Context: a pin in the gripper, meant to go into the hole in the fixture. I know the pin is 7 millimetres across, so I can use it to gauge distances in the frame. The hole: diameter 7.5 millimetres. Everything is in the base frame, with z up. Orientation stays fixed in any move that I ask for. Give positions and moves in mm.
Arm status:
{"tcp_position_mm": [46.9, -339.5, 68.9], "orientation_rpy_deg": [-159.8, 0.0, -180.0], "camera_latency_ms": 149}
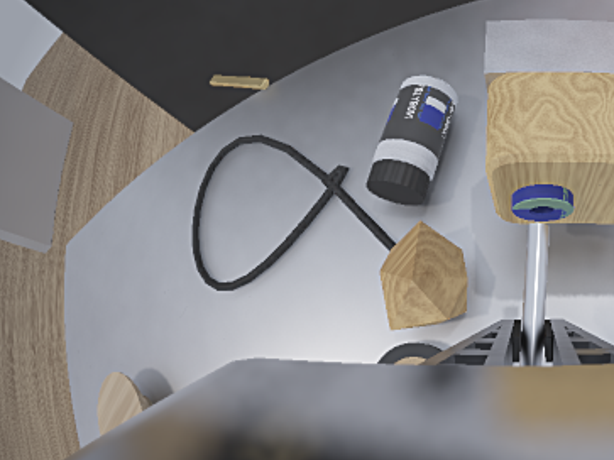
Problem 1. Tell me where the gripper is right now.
[46.9, -339.5, 68.9]
